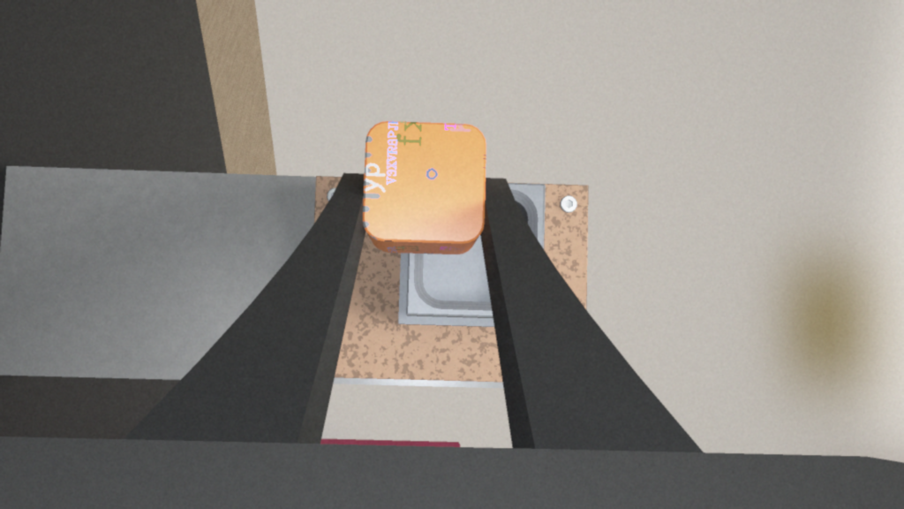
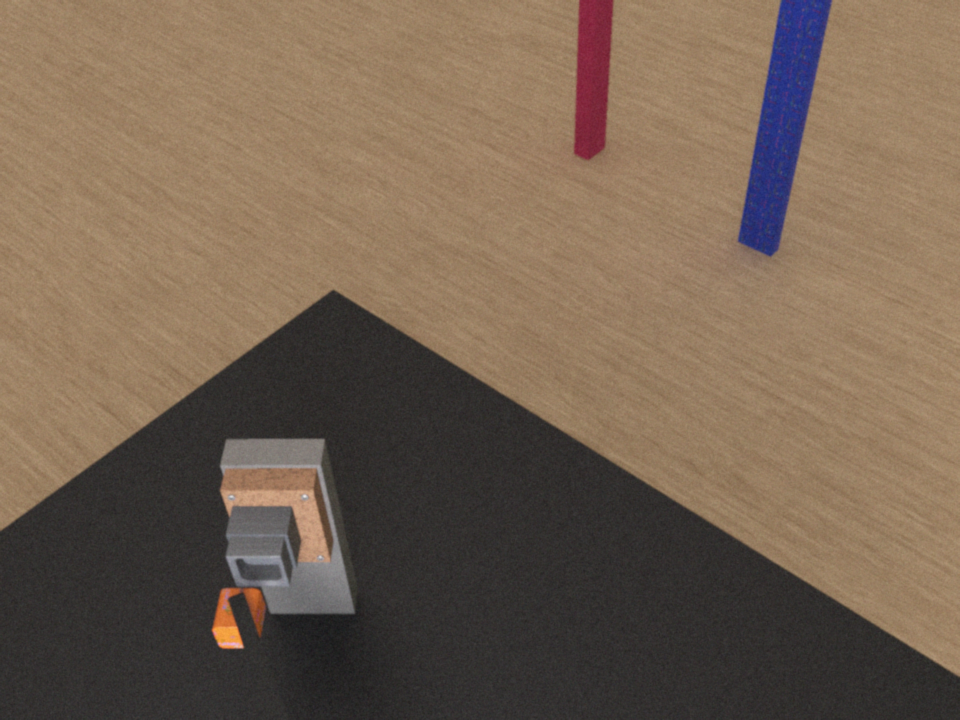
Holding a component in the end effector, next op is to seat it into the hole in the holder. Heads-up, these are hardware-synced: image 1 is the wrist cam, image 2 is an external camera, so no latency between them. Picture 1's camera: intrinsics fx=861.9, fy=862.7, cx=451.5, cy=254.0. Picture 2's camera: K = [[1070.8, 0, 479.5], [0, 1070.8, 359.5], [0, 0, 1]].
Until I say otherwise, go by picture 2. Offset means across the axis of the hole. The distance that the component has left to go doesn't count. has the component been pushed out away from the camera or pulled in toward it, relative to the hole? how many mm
pushed out away from the camera, 14.3 mm
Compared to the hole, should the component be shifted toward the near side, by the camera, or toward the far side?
Toward the near side, 14.3 mm.
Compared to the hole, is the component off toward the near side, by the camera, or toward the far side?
Toward the far side, 14.3 mm.
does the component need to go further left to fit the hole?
no
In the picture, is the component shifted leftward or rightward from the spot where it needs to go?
It's shifted leftward.
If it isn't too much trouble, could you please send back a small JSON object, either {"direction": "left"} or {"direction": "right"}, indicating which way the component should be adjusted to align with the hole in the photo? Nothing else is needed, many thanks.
{"direction": "right"}
